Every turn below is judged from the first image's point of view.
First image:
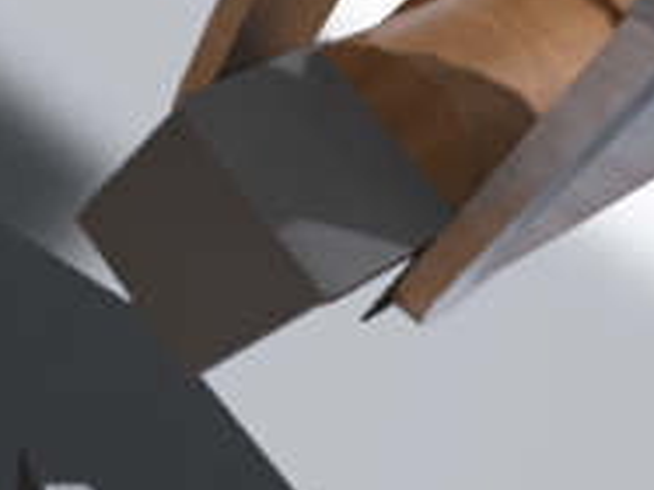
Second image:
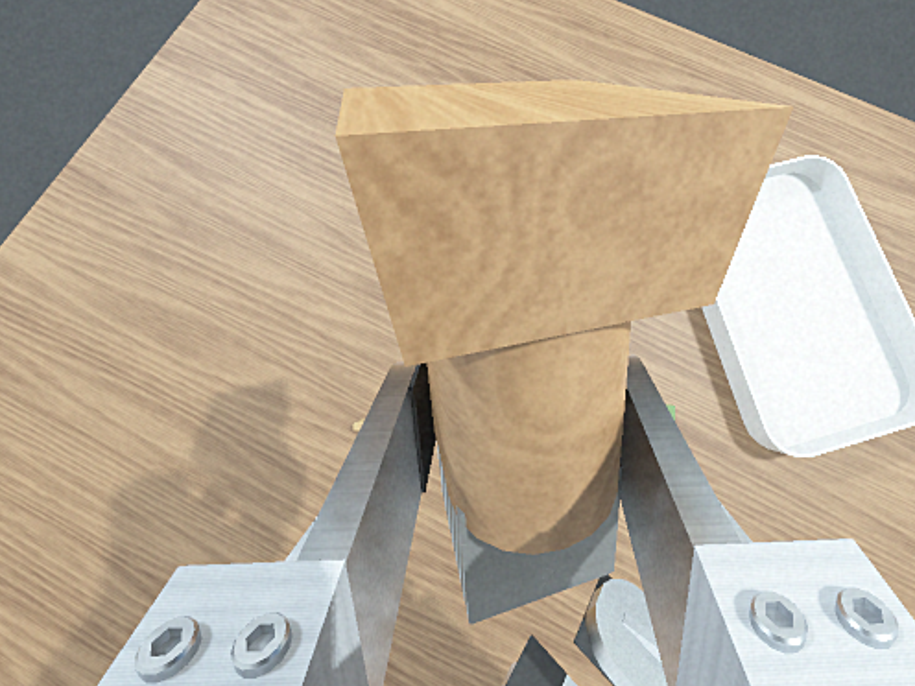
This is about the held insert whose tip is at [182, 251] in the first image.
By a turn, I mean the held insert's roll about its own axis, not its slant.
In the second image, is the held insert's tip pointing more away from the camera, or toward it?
away
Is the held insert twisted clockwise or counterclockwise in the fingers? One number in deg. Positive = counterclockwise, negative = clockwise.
-17
